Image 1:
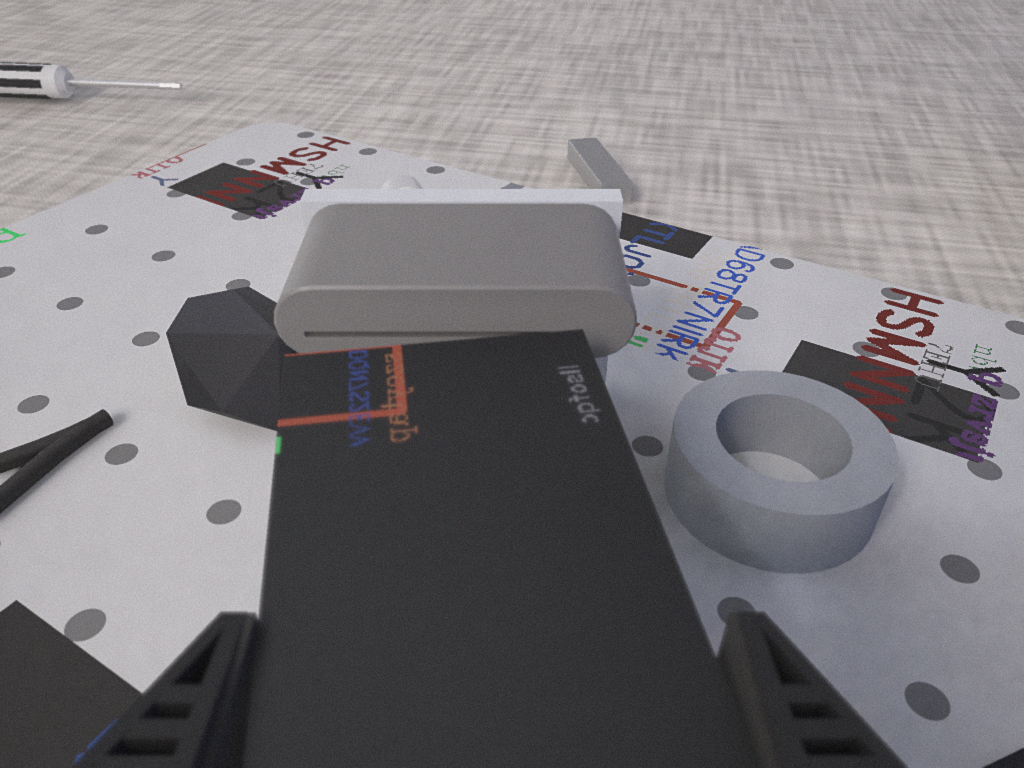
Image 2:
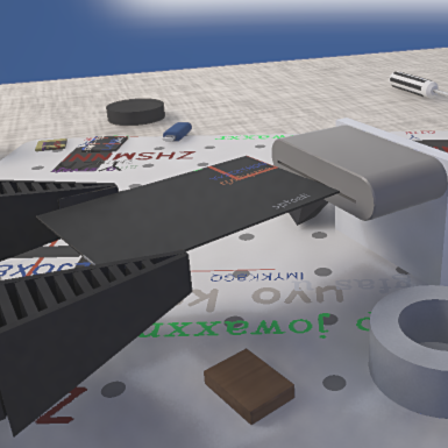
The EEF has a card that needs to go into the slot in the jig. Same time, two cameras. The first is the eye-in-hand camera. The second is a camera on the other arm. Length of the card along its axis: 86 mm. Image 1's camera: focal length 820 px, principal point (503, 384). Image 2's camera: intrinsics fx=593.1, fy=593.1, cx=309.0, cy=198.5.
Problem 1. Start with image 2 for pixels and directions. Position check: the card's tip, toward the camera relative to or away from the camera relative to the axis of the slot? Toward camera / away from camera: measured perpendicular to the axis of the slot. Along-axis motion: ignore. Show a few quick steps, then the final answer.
Image 2: leading end at (289, 172), slot at (313, 179)
Image 1: leading end at (437, 343), slot at (443, 334)
Let g be the gap along the axis, d the offset away from image 2's camera, and s the offset downward in image 2
s ≈ -5.0 mm
In image 2 it looks 8.1 mm out along the axis: 0.85 g + 0.52 d + 0.01 s = 8.1
In image 1 it looks -1.0 mm across the axis (right is positive): -0.85 d + 0.53 s = -1.0
Solving: g = 10.8 mm, d = -1.9 mm
Answer: toward
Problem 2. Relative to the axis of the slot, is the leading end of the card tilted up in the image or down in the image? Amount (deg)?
up, 4 degrees
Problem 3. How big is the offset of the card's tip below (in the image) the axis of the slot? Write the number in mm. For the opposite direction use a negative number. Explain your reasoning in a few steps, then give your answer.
Leading end at (289, 172), slot at (313, 179)
Gap along the axis ≈ 10.7 mm
Pushed straight in, it lands at (312, 166)
Its miss has a component of 12.8 px up in the image
Scale that way ≈ 2.53 px/mm
Offset = 12.8 / 2.53 = 5.1 mm
Answer: -5.1
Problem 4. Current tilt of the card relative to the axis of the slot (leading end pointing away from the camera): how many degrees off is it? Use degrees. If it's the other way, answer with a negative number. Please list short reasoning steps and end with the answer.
If it were straight, the card would be seen about 60° from end-on
It's seen about 53° from end-on
Its tail end leans 60 - 53 = 7° toward the camera, so its leading end points away from the camera
Answer: 7
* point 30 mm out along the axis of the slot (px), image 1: (433, 436)
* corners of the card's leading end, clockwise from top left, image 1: (292, 353), (575, 329), (575, 333), (293, 357)
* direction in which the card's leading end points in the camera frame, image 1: [-0.15, -0.61, 0.78]
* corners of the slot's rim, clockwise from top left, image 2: (278, 160), (354, 199), (354, 202), (278, 163)
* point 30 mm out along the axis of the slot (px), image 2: (246, 197)
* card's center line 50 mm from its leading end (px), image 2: (176, 209)
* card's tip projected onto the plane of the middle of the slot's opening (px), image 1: (440, 310)
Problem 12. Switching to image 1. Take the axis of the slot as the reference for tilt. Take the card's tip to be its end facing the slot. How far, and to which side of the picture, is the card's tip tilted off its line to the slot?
9° to the left
